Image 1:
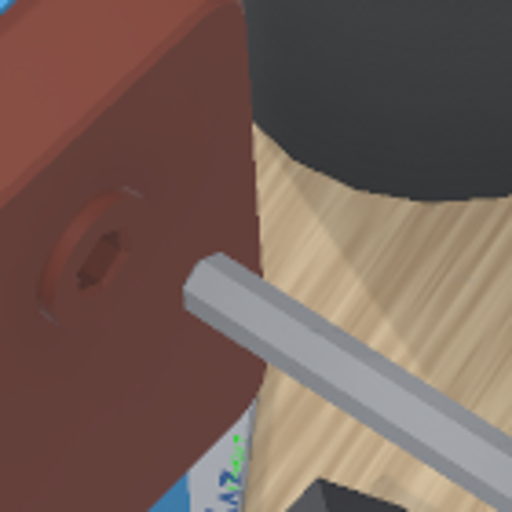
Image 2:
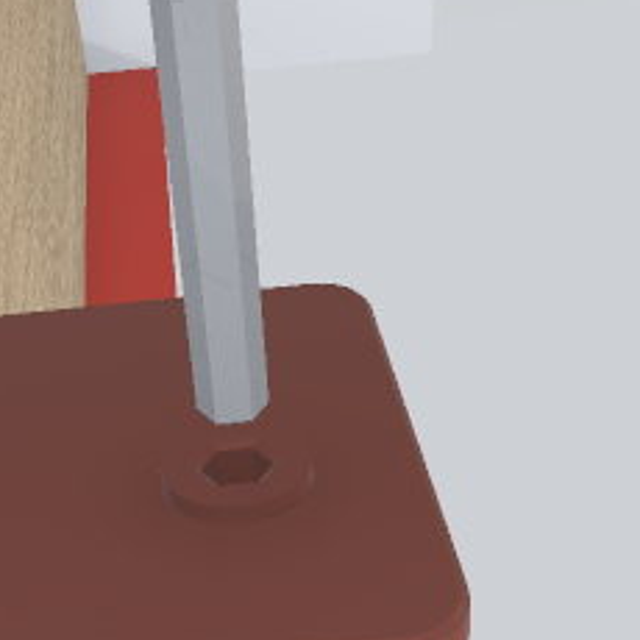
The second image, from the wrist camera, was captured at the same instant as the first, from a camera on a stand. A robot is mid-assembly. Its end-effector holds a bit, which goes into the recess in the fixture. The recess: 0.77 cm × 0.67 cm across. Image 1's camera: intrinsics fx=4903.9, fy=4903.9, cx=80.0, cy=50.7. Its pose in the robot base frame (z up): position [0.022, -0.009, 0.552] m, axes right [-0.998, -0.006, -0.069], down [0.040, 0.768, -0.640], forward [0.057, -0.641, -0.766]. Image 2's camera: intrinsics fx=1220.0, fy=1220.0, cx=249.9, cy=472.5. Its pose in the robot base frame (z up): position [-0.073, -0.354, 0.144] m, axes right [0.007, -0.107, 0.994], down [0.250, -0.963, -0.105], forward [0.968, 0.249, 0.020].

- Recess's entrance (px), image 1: [103, 263]
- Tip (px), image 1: [199, 278]
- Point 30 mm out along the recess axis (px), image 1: [326, 407]
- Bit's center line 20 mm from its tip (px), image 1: [349, 374]
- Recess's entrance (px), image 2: [236, 461]
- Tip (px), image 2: [233, 408]
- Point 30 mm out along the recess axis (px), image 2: [209, 188]
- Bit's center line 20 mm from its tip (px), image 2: [214, 215]
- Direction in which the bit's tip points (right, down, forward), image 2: [0.07, 0.82, 0.57]
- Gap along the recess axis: 9.3 mm
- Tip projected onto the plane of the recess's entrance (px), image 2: [240, 486]
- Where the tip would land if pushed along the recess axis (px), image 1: [132, 235]
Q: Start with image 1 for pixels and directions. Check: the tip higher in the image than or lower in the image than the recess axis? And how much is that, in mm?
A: 4.1 mm higher
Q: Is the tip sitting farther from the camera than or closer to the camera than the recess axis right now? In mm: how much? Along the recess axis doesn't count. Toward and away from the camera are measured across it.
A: 2.1 mm farther
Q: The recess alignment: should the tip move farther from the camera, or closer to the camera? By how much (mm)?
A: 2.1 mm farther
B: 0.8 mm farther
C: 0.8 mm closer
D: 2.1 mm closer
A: D
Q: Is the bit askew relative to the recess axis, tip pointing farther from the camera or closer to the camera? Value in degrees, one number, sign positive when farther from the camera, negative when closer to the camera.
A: 0
